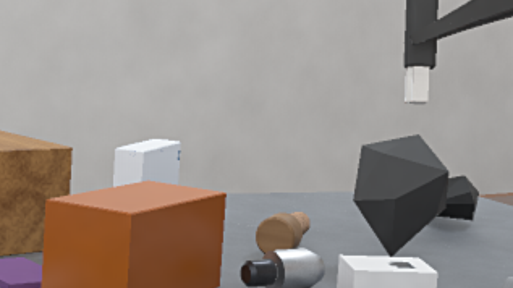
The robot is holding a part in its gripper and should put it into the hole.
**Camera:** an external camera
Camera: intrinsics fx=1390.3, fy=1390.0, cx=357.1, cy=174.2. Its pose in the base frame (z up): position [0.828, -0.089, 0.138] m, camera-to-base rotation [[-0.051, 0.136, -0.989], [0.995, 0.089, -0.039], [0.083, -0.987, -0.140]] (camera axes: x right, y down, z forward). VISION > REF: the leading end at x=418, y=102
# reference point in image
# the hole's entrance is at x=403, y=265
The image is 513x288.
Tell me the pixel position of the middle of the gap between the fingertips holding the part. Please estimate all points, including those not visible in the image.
x=408, y=43
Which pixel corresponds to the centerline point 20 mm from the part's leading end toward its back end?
x=420, y=55
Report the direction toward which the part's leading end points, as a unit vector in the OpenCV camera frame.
[-0.04, 1.00, -0.04]
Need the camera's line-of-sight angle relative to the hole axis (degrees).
78
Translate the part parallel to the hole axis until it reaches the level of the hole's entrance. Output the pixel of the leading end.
x=403, y=264
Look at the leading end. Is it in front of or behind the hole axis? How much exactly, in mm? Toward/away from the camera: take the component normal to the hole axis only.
Can't tell exactly from this view: somewhere between 7.0 mm in front and 8.0 mm behind. I'd look again from closer, or from another side.
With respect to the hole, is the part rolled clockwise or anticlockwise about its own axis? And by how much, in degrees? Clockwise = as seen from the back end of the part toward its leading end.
Can't tell exactly from this view: probably between 30° clockwise and 2° clockwise. A closer look or another angle would help.
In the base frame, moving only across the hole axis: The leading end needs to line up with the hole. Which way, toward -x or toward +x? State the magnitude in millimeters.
Hard to tell from this view: probably between 4.0 mm -x and 11.0 mm +x. A closer look or another angle would help.
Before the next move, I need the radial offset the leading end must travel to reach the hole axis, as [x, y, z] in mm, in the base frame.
[0.9, -0.3, 0.0]
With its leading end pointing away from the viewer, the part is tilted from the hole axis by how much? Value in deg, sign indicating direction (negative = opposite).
-10
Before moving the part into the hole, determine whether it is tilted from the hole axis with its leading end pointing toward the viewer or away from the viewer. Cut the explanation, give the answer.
toward
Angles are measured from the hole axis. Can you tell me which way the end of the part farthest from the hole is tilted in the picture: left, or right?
Left
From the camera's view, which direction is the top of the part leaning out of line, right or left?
Left
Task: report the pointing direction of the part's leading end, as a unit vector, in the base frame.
[0.18, 0.05, -0.98]
